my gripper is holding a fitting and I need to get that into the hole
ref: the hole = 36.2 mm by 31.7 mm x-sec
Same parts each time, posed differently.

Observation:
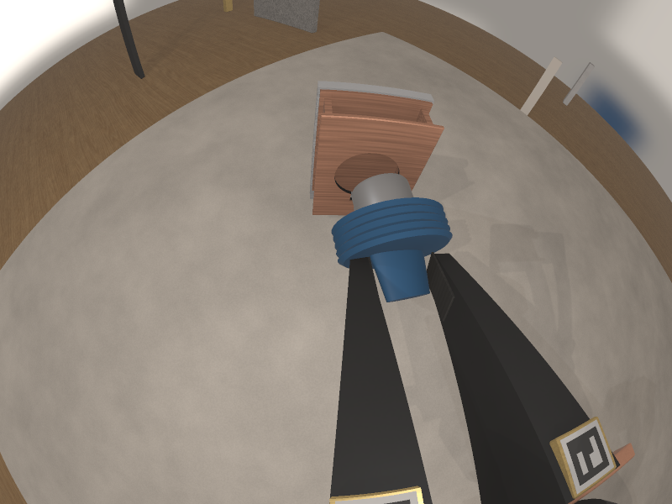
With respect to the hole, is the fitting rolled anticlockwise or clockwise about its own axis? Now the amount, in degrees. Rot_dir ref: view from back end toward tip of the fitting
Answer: clockwise, 21 deg
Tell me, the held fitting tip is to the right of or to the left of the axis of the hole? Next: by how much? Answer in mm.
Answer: right, 4.9 mm
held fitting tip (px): (379, 188)
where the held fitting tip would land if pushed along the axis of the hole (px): (377, 176)

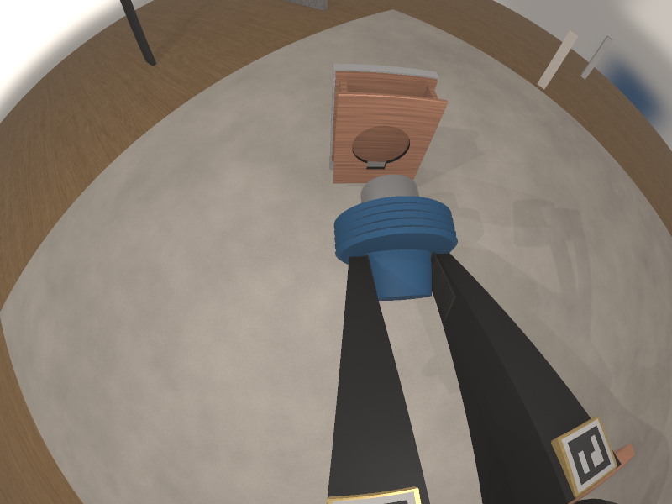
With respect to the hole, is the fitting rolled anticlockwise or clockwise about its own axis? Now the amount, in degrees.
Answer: 0 deg
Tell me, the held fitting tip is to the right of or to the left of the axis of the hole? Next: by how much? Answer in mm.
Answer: 0.0 mm
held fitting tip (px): (388, 190)
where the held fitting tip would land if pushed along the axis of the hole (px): (381, 146)

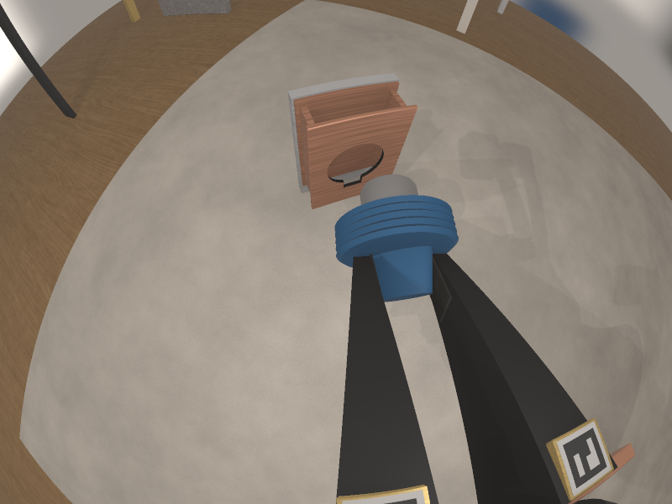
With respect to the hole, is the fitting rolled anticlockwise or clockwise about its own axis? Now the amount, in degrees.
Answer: anticlockwise, 28 deg
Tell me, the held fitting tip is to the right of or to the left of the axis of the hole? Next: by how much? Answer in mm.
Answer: right, 8.3 mm
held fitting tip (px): (388, 190)
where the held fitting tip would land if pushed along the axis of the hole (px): (370, 157)

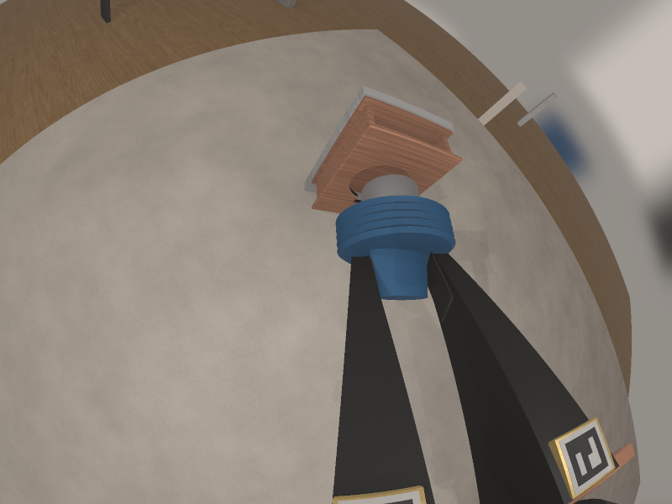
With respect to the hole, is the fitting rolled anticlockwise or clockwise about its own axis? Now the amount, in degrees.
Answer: 0 deg
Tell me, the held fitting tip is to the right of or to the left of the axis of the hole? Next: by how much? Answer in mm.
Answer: right, 4.0 mm
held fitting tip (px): (389, 190)
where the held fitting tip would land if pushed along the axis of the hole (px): (387, 177)
